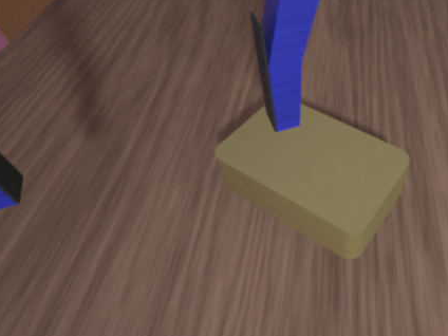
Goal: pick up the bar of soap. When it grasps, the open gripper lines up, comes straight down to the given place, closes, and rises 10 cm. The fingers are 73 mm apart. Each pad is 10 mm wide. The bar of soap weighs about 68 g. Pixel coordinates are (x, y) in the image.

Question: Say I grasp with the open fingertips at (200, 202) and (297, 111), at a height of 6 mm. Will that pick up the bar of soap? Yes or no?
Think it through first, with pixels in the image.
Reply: Way in: clear.
The fingers overlap it by 16 mm from their tips.
Width at the pads: 49 mm
Once gripped, the pads press on it head-on.
Weight: about 68 g
Center of mass: (312, 170), 36 mm horizontally from the middle of where it's gripped
The pads can hold that.
Answer: Yes
